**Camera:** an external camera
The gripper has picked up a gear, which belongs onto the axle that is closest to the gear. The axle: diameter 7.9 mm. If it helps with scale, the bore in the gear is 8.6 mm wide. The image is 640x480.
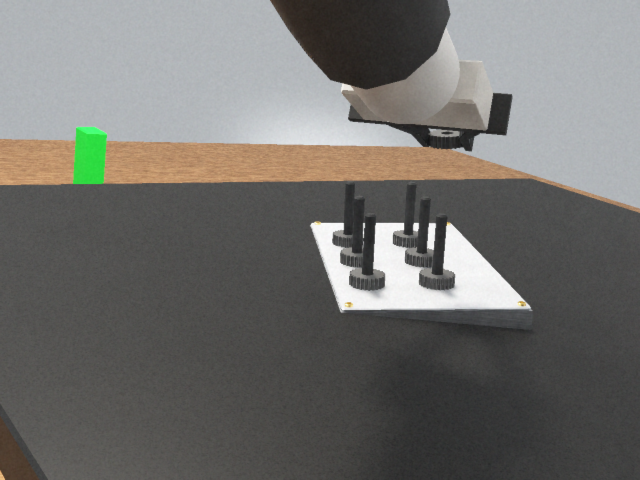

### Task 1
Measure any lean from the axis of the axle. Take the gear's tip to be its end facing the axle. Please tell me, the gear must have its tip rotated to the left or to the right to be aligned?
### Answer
To the left.

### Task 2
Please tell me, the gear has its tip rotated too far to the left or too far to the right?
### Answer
Too far to the right.

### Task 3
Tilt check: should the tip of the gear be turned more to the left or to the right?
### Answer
left

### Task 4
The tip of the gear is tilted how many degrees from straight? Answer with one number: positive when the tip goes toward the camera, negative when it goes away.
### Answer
-3°

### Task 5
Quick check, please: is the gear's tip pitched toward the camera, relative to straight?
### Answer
No
